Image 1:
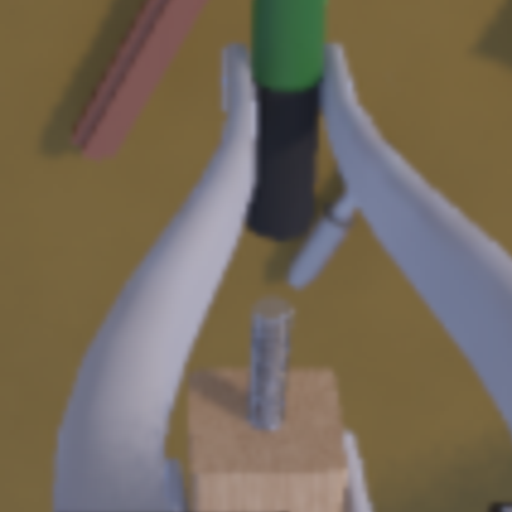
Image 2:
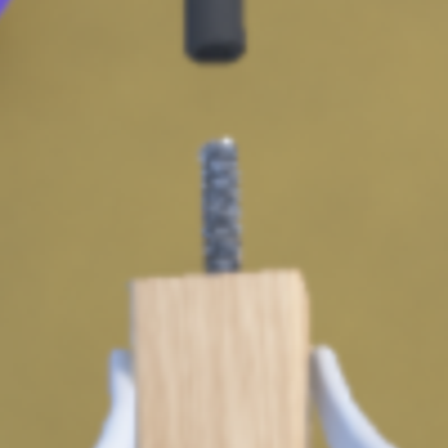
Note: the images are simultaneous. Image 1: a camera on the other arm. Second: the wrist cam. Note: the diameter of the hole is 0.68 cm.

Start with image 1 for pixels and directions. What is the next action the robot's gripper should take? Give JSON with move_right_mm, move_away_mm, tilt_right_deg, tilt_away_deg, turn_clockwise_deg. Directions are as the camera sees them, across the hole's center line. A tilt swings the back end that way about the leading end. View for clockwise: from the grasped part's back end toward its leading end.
{"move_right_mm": 0.0, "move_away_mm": 0.1, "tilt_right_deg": 0, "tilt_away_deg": 0, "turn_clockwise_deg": 0}
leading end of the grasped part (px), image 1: (272, 307)
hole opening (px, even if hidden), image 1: (277, 222)
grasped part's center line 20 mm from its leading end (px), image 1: (266, 405)
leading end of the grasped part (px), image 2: (218, 146)
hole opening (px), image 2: (215, 54)
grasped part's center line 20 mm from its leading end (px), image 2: (222, 273)
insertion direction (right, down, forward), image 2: [-0.01, -0.98, 0.21]
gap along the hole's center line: 0.0156 m
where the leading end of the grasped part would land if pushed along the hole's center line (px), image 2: (215, 54)
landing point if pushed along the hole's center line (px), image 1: (278, 222)
